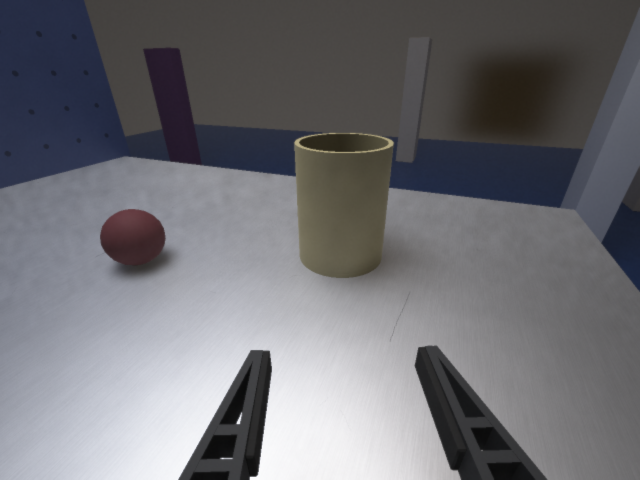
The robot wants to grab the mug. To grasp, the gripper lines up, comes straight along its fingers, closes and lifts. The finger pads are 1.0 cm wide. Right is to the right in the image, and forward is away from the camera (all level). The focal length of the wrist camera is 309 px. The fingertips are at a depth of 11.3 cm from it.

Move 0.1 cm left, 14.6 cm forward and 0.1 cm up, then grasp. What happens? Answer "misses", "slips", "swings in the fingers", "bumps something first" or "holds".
bumps something first
